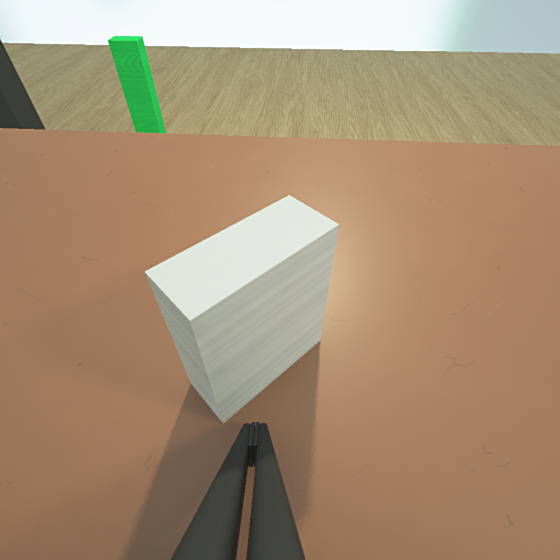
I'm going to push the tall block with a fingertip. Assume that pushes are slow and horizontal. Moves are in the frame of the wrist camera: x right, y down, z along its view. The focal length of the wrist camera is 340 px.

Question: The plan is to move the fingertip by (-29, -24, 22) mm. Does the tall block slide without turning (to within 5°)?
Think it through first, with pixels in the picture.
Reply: The push goes from (255, 431) to (202, 365).
In the picture, it goes mostly up.
The center of mass is at (254, 314). Projected to the push's height, it's at (258, 353).
The push's line passes left of the center of mass.
Pushing up, left of the center of mass, turns it clockwise.
Answer: No

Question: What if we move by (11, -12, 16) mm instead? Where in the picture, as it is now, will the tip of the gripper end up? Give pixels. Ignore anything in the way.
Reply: (280, 393)

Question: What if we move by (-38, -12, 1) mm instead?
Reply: (172, 403)

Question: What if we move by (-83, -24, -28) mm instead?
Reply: (21, 399)
